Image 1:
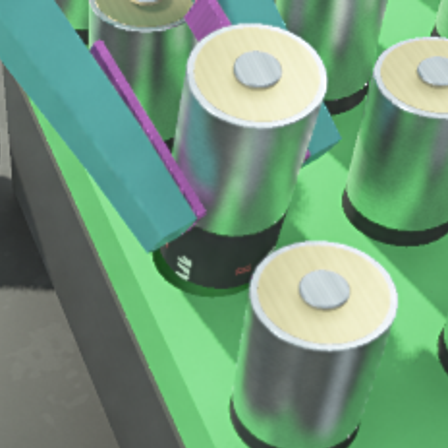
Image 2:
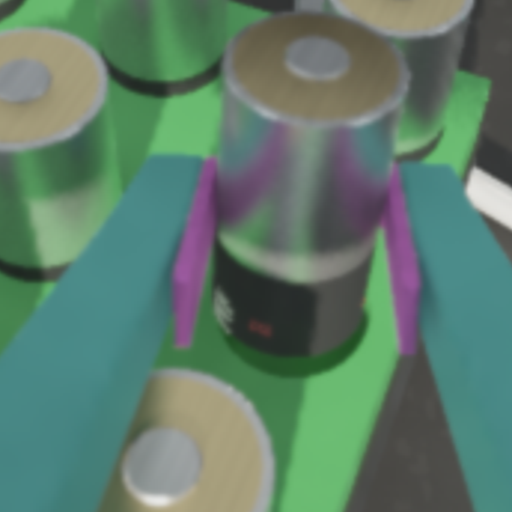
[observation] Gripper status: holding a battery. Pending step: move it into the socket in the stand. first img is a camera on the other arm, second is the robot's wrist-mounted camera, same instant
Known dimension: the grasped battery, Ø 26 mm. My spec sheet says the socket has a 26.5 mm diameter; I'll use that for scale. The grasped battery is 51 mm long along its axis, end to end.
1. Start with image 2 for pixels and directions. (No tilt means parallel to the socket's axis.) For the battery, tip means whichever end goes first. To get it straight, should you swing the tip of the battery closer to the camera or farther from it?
farther
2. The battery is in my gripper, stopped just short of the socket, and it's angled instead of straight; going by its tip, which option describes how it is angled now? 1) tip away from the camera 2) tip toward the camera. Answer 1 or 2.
2
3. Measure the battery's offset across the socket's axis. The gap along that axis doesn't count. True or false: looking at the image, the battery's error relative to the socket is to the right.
False
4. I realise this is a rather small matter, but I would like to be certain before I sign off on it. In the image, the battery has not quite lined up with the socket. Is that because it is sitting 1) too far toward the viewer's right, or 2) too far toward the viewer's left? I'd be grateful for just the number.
2
